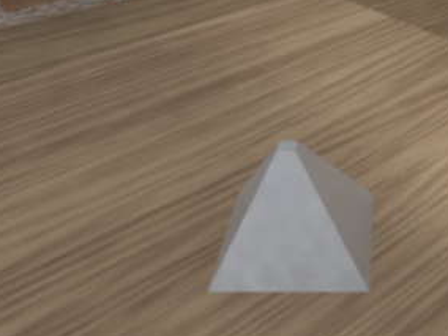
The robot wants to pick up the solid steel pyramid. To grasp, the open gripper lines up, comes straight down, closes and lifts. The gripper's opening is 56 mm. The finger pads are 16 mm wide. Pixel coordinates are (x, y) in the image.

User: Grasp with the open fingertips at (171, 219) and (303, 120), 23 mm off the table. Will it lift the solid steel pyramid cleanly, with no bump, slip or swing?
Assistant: No
